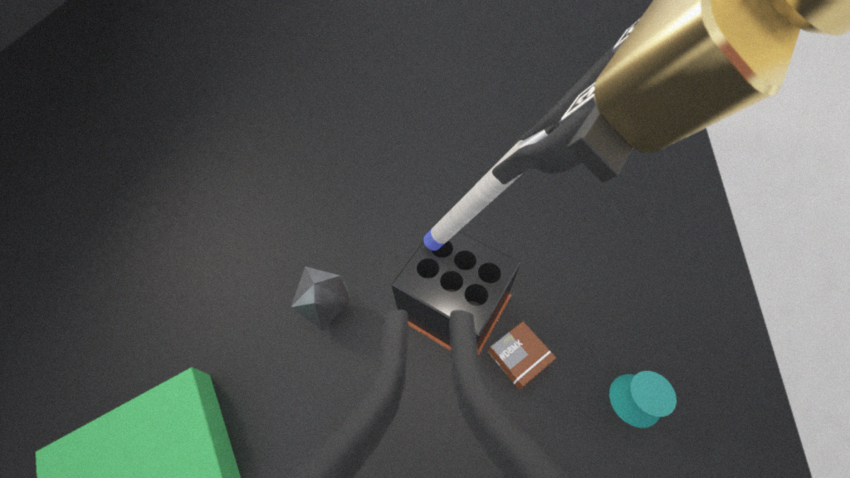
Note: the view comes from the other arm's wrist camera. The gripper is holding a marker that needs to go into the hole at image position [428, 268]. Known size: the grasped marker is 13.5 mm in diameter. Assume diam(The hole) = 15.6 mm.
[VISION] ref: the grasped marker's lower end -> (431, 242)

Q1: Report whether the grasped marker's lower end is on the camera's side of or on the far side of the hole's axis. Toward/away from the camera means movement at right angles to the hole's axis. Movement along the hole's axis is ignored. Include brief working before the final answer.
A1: Lower end at (431, 242), hole at (428, 268)
Gap along the axis ≈ 3.0 mm
Pushed straight in, it lands at (431, 244)
Its miss has a component of 23.2 px away from the camera
Scale that way ≈ 1.25 px/mm
Offset = 23.2 / 1.25 = 18.6 mm
=> far side
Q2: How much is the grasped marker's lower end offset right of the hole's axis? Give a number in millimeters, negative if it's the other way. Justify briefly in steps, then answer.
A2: Lower end at (431, 242), hole at (428, 268)
Gap along the axis ≈ 3.0 mm
Pushed straight in, it lands at (431, 244)
Its miss has a component of 4.5 px right
Scale that way ≈ 1.43 px/mm
Offset = 4.5 / 1.43 = 3.1 mm
=> 3.1
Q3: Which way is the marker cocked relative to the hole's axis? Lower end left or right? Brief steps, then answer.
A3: Lower end at (431, 242)
50 mm back along its center line: (471, 204)
If it were straight, that would be at (429, 198)
The difference has a component of 41.8 px right
At about 1.67 px/mm, that's 41.8 / 1.67 = 25.0 mm
Its top leans asin(25.0 / 50) = 30° that way, so its lower end points left
=> left
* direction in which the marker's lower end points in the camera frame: [-0.48, 0.47, 0.74]
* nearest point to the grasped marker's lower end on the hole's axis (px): (427, 266)
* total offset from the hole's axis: 18.9 mm
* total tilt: 30°
